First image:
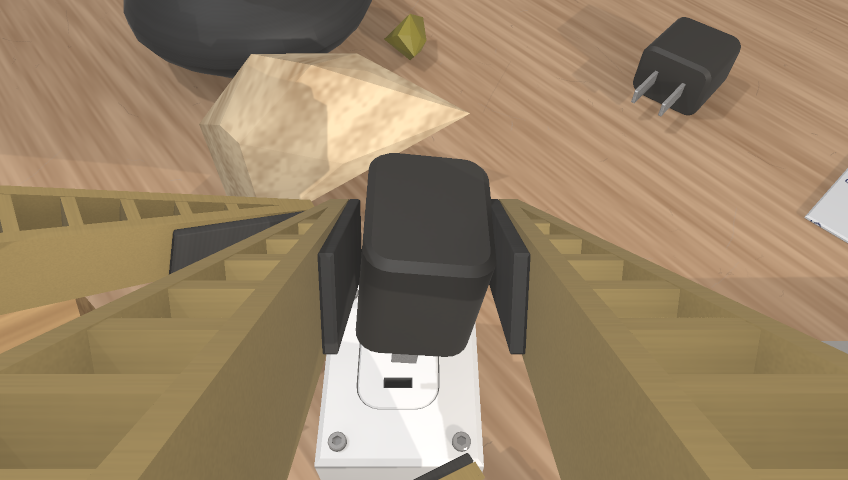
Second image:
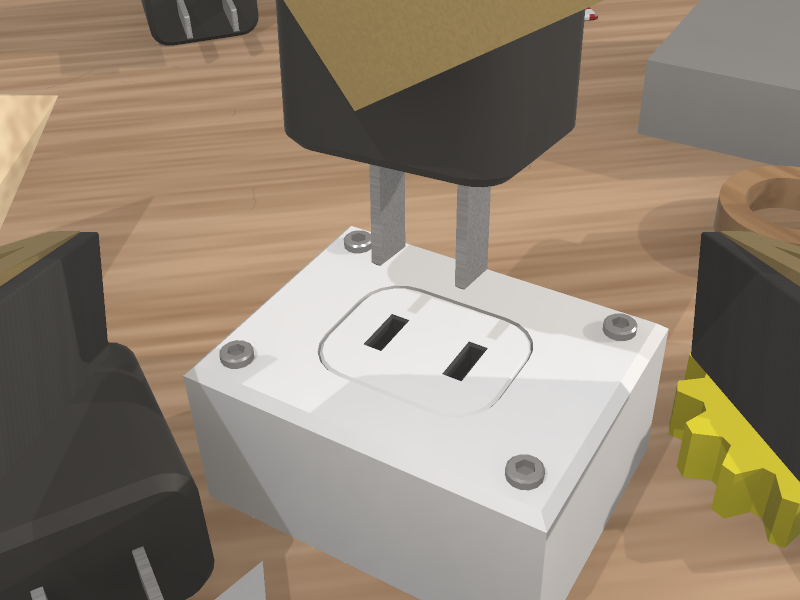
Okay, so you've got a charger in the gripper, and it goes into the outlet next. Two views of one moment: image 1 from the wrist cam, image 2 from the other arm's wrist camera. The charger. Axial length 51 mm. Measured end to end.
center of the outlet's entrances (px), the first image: [398, 360]
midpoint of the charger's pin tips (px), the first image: [404, 339]
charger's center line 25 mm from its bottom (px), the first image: [415, 282]
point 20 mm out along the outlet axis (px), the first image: [396, 325]
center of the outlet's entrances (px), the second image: [425, 346]
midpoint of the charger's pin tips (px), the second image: [429, 268]
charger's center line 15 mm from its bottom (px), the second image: [430, 163]
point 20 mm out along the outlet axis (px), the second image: [423, 227]
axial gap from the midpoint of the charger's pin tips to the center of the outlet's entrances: 12.3 mm
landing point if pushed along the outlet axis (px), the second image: [430, 338]
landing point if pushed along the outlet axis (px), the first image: [405, 360]

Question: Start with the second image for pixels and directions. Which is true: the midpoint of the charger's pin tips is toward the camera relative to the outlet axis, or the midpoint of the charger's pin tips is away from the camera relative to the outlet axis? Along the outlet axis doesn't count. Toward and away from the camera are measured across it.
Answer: away

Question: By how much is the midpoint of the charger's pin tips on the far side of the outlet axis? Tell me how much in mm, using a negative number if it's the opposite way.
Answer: 1.7

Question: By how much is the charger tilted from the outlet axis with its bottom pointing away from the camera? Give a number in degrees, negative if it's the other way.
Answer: -8

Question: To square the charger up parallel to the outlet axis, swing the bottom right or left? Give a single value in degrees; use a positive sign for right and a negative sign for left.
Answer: 1
